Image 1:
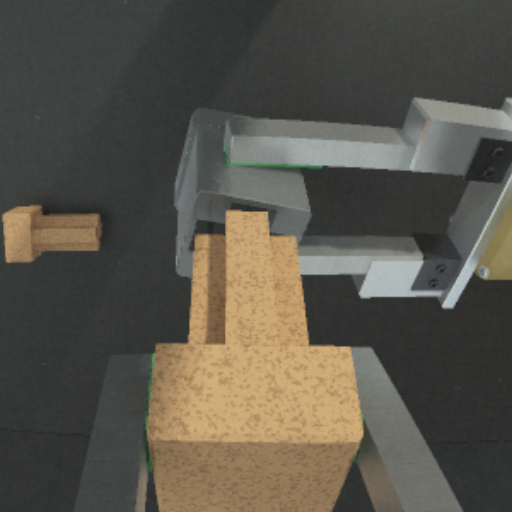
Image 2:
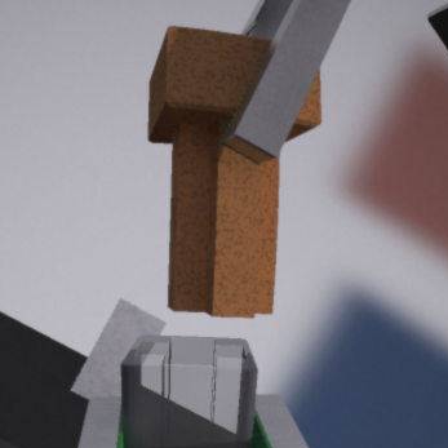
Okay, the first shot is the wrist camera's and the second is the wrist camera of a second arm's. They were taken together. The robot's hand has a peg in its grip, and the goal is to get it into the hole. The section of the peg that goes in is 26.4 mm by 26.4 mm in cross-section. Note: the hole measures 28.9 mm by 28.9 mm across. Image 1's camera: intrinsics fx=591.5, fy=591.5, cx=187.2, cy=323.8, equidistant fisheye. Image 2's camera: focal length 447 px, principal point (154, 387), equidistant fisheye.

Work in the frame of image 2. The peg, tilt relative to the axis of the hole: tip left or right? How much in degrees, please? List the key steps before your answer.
Tip at (219, 310)
50 mm back along its center line: (225, 125)
If it were straight, that would be at (223, 123)
The difference has a component of 2.8 px right
At about 3.85 px/mm, that's 2.8 / 3.85 = 0.7 mm
Its back end leans asin(0.7 / 50) = 1° that way, so its tip points left
Answer: 1° left

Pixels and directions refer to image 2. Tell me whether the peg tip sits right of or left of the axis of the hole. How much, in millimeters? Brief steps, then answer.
Tip at (219, 310), hole at (191, 349)
Gap along the axis ≈ 10.8 mm
Pushed straight in, it lands at (217, 349)
Its miss has a component of 26.4 px right
Scale that way ≈ 3.69 px/mm
Offset = 26.4 / 3.69 = 7.2 mm
Answer: 7.2 mm right

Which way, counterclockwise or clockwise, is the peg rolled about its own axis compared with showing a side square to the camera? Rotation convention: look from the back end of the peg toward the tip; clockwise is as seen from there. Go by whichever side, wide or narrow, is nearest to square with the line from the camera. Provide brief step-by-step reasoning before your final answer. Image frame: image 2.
Across its tip, its midline runs from (170, 309) to (265, 311)
Square to the camera, that would run from (170, 307) to (268, 313)
So it's rolled about 16° counterclockwise
Answer: counterclockwise

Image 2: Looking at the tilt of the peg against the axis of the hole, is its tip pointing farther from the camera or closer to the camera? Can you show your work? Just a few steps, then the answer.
Tip at (219, 310)
50 mm back along its center line: (225, 125)
If it were straight, that would be at (223, 123)
The difference has a component of 1.7 px farther from the camera
At about 0.91 px/mm, that's 1.7 / 0.91 = 1.9 mm
Its back end leans asin(1.9 / 50) = 2° that way, so its tip points closer to the camera
Answer: closer

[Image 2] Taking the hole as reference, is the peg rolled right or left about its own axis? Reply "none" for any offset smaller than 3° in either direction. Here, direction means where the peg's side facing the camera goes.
right

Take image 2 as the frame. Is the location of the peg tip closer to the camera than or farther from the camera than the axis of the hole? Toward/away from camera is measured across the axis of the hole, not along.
farther
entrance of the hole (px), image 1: (241, 244)
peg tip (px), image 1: (244, 250)
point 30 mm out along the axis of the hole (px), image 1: (247, 322)
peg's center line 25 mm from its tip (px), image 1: (246, 319)
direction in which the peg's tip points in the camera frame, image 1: [0.05, -0.74, 0.67]
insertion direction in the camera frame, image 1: [0.01, -0.75, 0.66]
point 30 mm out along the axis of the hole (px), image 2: (193, 237)
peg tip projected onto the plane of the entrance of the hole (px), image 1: (242, 225)

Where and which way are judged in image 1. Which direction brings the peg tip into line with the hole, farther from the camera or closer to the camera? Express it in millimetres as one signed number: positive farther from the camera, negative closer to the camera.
7.3

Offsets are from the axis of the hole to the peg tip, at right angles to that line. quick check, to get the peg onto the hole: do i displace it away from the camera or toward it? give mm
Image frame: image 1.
away from the camera, 7.3 mm
